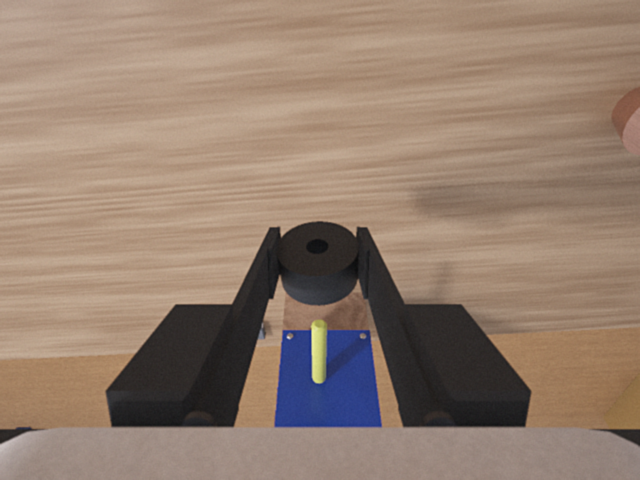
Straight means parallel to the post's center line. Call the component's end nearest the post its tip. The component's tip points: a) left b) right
b
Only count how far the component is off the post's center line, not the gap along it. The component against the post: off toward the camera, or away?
toward the camera
